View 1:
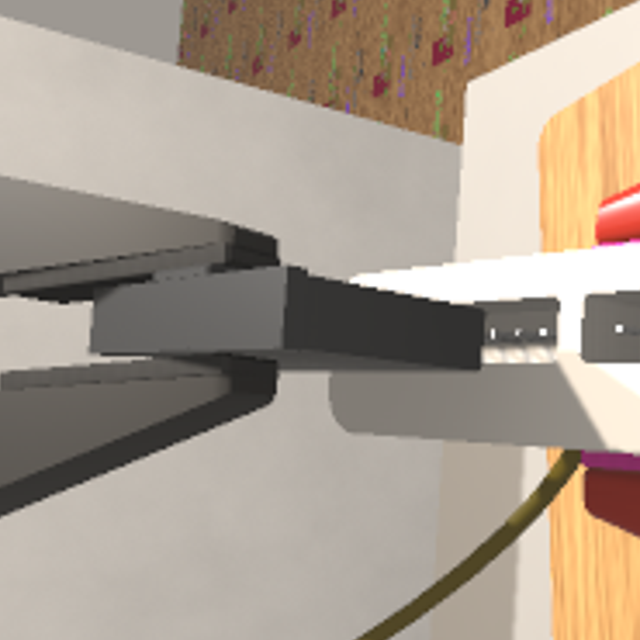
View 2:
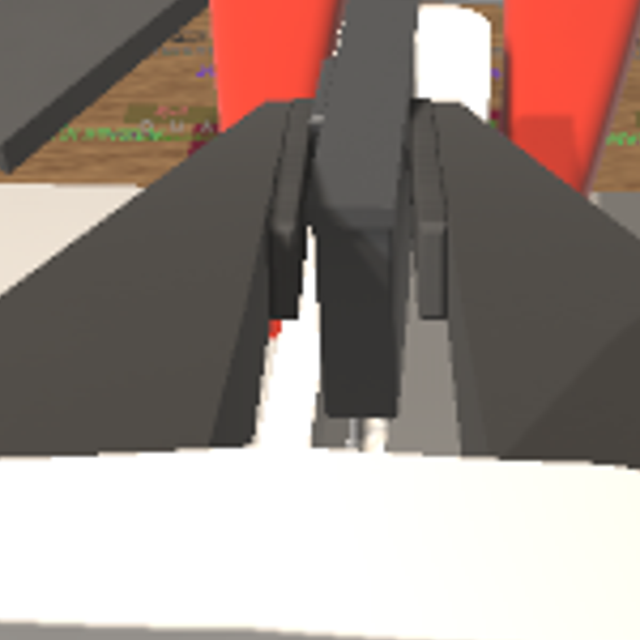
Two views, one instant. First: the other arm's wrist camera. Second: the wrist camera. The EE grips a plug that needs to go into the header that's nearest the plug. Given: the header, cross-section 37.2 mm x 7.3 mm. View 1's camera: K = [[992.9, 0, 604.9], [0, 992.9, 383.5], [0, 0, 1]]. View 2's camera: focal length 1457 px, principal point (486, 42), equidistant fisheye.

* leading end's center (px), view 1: (377, 343)
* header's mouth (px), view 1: (448, 333)
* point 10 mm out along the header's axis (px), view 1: (379, 324)
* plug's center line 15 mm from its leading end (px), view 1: (260, 327)
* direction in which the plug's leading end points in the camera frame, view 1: [0.64, 0.09, 0.76]
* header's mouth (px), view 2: (361, 331)
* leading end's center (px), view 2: (375, 295)
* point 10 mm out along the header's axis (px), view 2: (359, 258)
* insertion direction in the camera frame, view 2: [-0.04, 0.86, 0.51]
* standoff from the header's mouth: 7.9 mm
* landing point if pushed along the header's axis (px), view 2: (376, 352)
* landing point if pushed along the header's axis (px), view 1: (431, 349)
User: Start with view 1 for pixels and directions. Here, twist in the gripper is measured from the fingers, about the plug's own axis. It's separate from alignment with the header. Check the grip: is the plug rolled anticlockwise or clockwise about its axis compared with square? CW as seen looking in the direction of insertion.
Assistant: clockwise
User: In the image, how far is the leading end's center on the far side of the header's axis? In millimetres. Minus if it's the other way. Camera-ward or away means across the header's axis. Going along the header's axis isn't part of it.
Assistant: 3.0
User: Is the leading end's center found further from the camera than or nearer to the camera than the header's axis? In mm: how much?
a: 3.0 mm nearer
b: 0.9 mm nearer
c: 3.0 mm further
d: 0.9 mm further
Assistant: c
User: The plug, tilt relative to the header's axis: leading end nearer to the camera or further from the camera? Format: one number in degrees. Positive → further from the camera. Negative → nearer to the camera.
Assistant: 2
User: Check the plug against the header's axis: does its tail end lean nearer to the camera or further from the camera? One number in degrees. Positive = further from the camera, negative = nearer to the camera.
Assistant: -2
